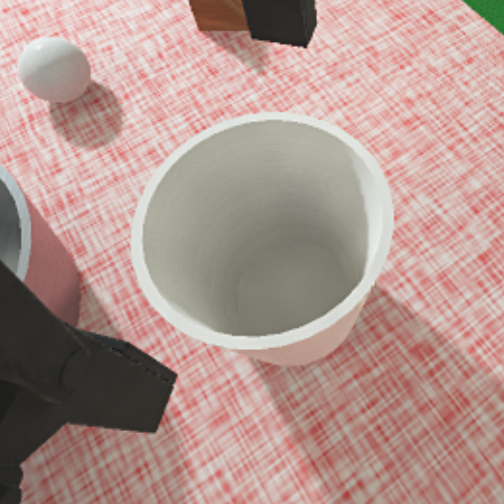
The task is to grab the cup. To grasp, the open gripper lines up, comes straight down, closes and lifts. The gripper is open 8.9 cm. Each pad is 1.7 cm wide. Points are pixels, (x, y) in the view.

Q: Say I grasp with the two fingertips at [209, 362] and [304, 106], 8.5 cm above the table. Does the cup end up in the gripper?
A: No
